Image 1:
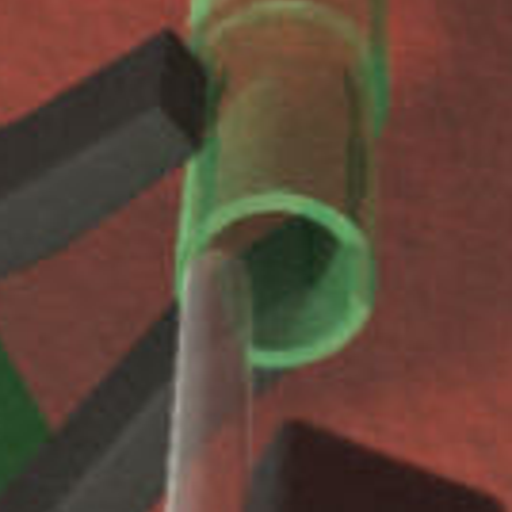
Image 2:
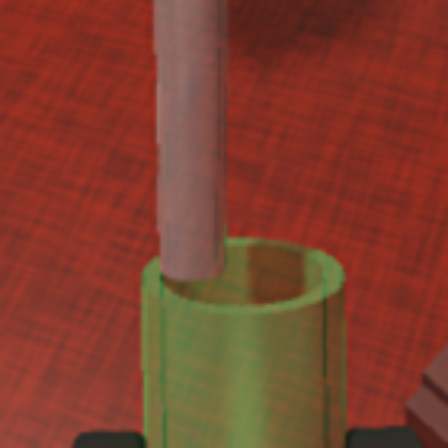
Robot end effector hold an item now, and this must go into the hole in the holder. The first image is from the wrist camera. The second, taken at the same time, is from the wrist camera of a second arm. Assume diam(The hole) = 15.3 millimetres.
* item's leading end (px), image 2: (192, 269)
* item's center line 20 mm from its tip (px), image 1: (213, 406)
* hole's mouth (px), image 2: (242, 273)
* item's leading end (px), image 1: (217, 278)
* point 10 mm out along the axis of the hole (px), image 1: (271, 345)
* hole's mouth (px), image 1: (275, 283)
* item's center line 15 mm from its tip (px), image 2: (192, 101)
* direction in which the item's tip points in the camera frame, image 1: [0.05, -0.72, 0.70]
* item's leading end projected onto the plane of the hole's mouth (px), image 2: (193, 287)
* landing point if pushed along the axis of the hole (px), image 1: (217, 268)

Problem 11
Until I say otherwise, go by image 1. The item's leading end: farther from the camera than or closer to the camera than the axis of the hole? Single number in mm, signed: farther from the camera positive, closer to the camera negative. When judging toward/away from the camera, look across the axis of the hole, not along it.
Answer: -1.2

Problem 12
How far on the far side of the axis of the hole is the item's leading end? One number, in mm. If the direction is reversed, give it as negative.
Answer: -1.2

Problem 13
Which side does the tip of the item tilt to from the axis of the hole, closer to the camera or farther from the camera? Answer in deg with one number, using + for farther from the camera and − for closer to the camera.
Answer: 0.8

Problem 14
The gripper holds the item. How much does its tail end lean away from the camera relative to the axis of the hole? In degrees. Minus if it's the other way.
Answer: -0.8

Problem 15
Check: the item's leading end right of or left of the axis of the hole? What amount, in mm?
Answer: 5.4 mm left

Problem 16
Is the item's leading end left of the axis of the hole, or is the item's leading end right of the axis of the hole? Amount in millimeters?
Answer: 5.4 mm left

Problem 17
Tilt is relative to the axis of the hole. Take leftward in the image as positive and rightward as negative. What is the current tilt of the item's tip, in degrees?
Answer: 1.8°

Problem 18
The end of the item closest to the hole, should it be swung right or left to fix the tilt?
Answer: It should be swung right.

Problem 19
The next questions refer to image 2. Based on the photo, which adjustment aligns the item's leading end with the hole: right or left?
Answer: right

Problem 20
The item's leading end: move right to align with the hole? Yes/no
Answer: yes

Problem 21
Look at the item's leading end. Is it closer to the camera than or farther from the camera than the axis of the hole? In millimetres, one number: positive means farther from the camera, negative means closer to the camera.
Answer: -3.2

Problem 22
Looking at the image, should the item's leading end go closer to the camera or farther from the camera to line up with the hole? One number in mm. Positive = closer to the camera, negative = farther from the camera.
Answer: -3.2
